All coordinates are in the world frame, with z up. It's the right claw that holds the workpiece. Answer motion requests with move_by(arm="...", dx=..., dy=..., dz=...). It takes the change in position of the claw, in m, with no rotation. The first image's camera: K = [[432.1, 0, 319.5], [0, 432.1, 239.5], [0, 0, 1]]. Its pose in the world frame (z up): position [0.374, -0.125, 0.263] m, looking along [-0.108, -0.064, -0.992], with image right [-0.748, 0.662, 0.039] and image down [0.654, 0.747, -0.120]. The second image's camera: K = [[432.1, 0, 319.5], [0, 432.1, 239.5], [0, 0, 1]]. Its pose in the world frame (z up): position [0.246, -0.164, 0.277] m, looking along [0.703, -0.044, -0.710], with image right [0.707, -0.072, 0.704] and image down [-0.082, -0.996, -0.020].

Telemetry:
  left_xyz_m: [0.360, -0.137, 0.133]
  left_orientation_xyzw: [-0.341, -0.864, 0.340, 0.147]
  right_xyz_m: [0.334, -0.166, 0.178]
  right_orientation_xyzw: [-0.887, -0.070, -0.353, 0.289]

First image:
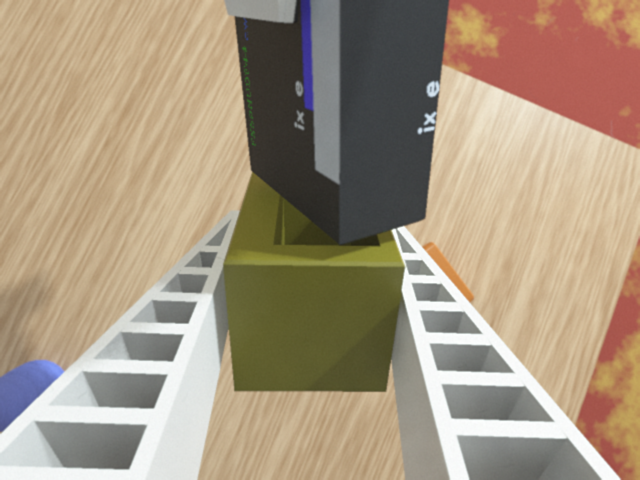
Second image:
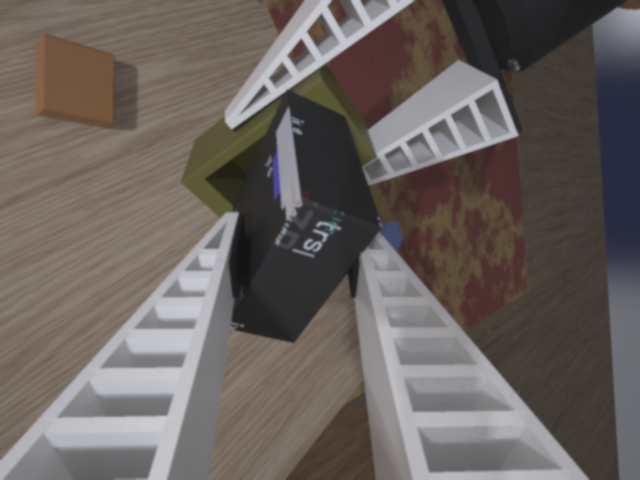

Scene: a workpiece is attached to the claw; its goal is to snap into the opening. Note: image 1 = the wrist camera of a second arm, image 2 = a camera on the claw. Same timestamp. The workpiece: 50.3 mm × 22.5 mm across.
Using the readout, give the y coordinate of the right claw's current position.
-0.166 m
